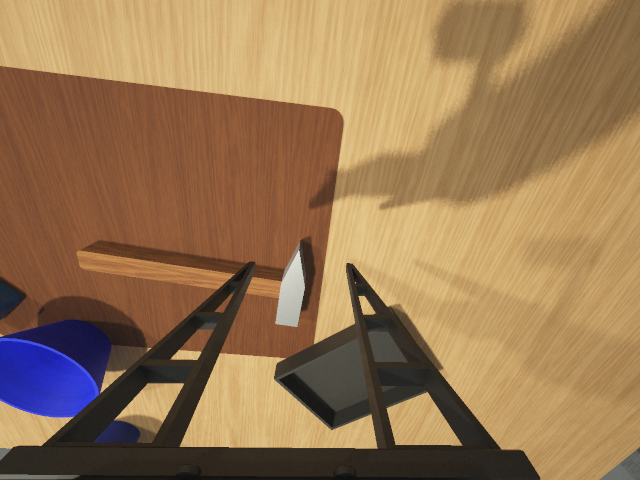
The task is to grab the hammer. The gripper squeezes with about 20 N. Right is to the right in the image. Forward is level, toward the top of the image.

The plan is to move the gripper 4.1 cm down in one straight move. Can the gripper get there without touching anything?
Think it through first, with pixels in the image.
Path of the gripper's tip: (300, 266) to (304, 239)
Height above the table: 8.1 cm to 4.1 cm
Nothing is in the way.
Answer: Yes.

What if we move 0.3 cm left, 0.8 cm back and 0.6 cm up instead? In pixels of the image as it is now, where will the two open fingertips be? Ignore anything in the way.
(250, 281) and (342, 282)

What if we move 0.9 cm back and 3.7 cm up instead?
(240, 316) and (352, 318)
